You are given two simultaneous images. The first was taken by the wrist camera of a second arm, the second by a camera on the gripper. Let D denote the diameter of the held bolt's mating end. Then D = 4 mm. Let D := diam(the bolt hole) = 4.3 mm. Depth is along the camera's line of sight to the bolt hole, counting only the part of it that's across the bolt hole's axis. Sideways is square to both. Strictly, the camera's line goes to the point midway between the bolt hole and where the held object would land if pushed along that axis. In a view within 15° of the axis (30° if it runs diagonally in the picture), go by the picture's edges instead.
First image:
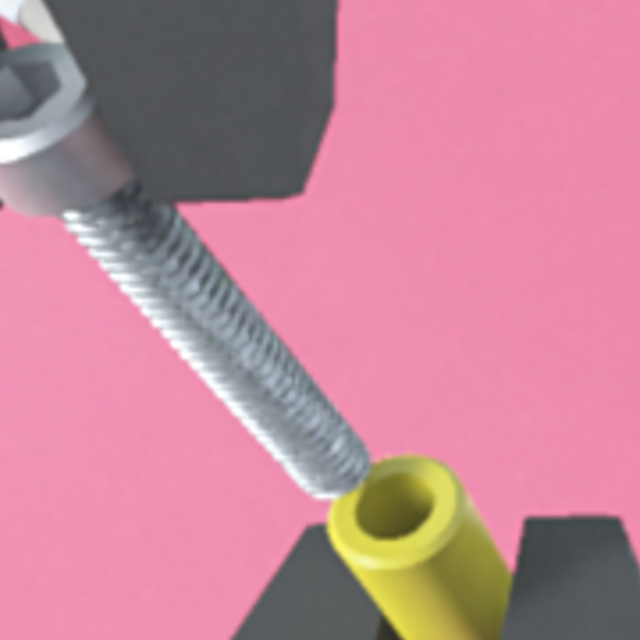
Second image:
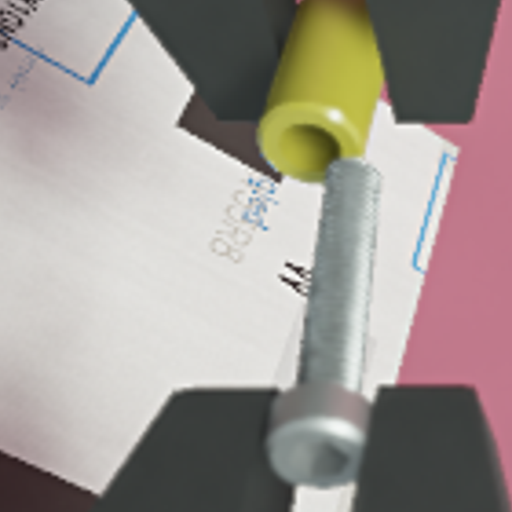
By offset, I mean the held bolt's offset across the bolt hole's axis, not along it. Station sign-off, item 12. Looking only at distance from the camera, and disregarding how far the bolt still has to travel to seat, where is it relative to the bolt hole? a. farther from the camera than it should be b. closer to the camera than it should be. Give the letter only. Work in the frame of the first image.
a
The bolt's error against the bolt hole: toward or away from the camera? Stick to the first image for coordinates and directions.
Away
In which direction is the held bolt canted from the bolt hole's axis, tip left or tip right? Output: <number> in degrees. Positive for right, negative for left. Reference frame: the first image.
4
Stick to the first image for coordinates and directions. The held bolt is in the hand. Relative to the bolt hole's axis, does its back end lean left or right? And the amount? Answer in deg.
left, 4°
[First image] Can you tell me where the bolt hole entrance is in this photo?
[394, 506]
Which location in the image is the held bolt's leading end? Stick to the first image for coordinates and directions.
[337, 469]
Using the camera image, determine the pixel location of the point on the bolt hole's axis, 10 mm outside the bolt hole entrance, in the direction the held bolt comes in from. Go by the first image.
[322, 395]
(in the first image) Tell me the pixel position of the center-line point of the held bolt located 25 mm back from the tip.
[41, 119]
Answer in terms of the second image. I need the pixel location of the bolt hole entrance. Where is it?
[310, 148]
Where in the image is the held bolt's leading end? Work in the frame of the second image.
[354, 177]
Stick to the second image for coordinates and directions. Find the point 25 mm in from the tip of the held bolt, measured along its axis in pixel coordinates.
[321, 442]
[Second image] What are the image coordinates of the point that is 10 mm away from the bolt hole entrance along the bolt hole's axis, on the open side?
[283, 242]
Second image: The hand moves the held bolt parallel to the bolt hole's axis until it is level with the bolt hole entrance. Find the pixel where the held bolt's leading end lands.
[356, 167]
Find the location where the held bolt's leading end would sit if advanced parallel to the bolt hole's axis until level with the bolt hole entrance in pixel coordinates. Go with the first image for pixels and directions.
[346, 482]
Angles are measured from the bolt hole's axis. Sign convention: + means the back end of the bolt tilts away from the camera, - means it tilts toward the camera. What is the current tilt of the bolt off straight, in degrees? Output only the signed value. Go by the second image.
-2
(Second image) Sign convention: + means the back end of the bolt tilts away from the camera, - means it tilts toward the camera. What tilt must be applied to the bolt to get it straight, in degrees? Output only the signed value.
+2
